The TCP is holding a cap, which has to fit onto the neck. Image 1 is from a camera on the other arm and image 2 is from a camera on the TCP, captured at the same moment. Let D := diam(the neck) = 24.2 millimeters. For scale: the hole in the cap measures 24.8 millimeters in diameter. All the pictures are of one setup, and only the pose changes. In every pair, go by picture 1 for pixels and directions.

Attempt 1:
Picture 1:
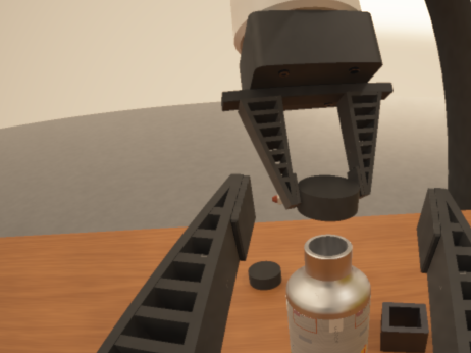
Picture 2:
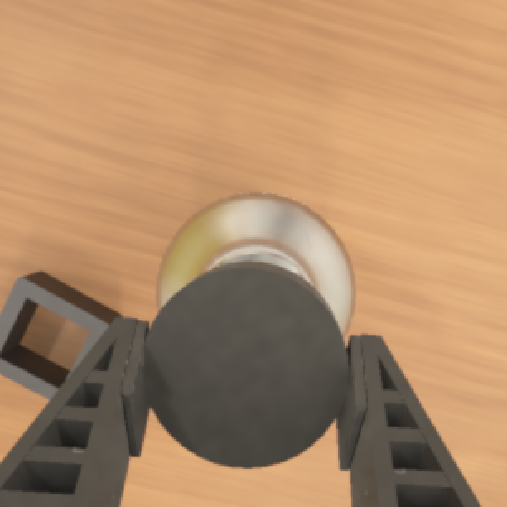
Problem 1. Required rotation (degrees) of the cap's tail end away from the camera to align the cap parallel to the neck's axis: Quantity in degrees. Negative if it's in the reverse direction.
-1
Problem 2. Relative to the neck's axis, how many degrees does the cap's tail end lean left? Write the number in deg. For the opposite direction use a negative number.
-3
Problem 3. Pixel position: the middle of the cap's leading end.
[327, 208]
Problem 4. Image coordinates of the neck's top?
[328, 245]

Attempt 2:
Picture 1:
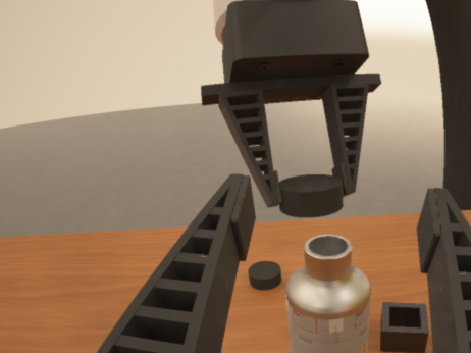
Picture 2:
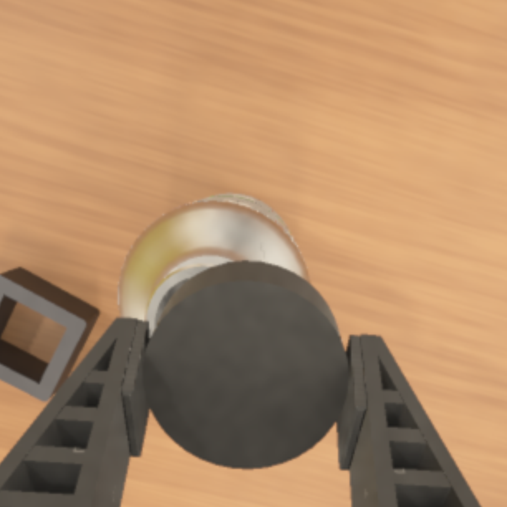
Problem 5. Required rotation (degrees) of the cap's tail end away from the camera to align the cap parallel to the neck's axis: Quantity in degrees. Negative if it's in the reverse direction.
-6
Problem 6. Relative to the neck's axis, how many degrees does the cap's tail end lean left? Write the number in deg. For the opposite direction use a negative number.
2
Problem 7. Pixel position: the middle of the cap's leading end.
[311, 206]
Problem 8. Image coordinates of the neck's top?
[328, 245]

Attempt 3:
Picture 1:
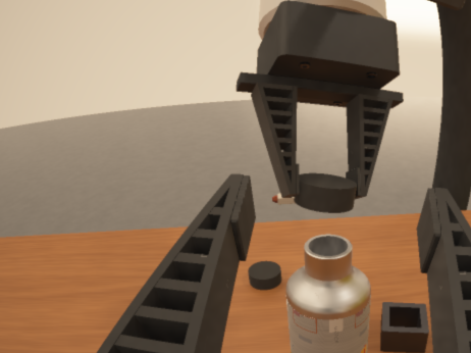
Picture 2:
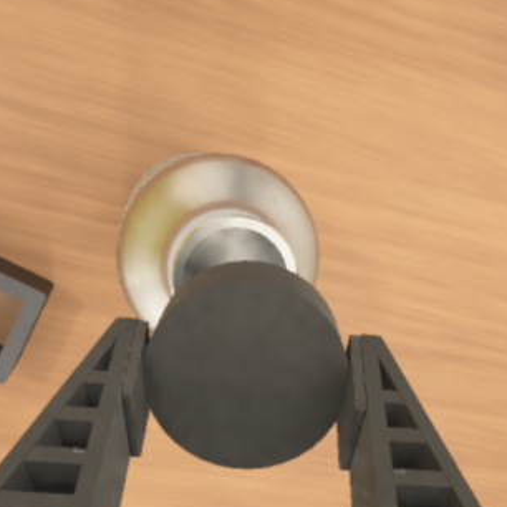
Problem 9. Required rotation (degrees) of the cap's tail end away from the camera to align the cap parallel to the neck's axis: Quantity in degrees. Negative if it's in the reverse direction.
-8
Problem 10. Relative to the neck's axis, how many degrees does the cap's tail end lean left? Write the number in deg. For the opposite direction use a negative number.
-7
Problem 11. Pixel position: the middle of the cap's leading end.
[323, 203]
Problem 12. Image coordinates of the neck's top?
[328, 245]

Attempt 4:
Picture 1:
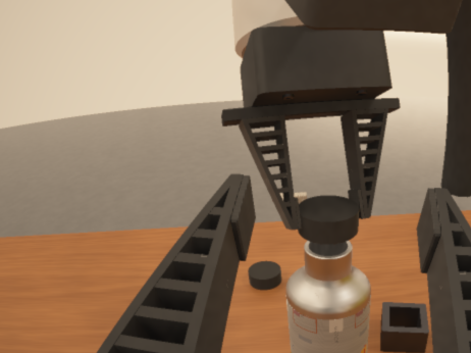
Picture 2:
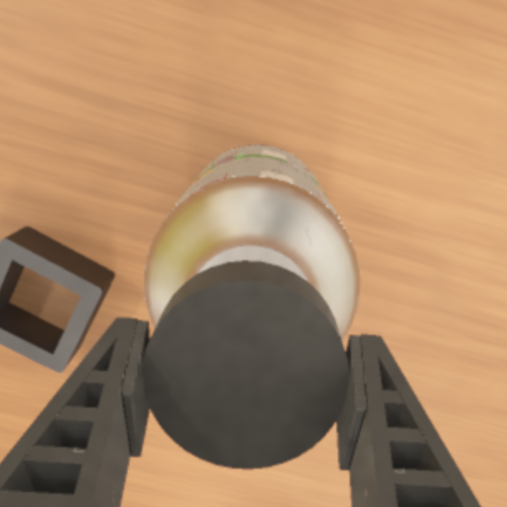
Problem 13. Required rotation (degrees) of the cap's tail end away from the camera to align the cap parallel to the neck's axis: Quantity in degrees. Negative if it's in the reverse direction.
0
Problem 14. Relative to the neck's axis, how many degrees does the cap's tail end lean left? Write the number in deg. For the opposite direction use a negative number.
0
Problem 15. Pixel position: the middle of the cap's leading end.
[328, 229]
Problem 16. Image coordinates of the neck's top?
[328, 245]

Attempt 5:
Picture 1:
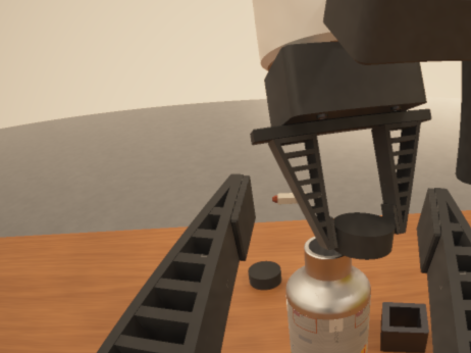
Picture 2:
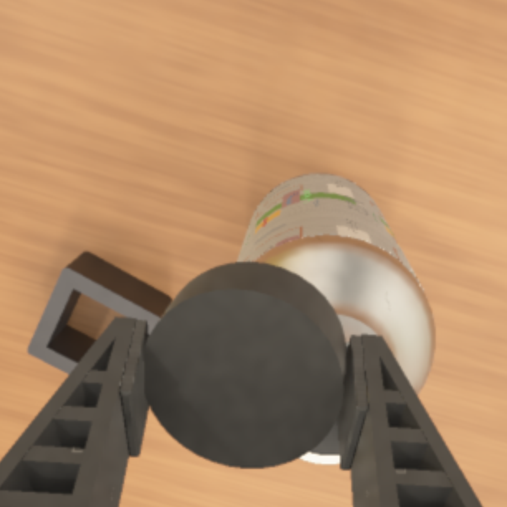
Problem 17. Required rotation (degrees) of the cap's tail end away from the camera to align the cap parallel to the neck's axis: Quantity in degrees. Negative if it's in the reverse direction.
-5
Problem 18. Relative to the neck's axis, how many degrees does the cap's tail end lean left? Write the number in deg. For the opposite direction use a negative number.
-3
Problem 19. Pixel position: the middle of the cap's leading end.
[361, 246]
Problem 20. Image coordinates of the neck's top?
[328, 245]
